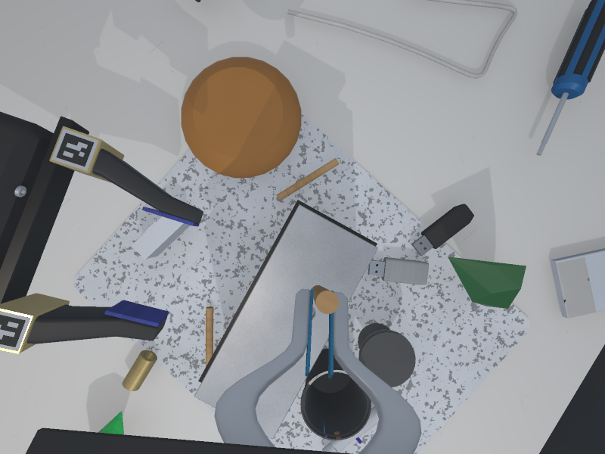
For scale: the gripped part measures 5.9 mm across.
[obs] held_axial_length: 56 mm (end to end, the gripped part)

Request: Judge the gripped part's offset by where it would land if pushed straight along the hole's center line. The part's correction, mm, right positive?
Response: -3.9 mm
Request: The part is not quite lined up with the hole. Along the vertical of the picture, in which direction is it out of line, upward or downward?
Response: Upward
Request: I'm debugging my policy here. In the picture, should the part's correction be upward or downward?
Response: Downward
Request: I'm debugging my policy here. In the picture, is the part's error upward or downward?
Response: Upward
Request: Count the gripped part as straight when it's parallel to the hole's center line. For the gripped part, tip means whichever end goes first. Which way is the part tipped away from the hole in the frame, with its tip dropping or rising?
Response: dropping
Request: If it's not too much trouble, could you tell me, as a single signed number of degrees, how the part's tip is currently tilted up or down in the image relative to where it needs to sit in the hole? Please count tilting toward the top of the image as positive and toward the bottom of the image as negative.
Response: -9.6°
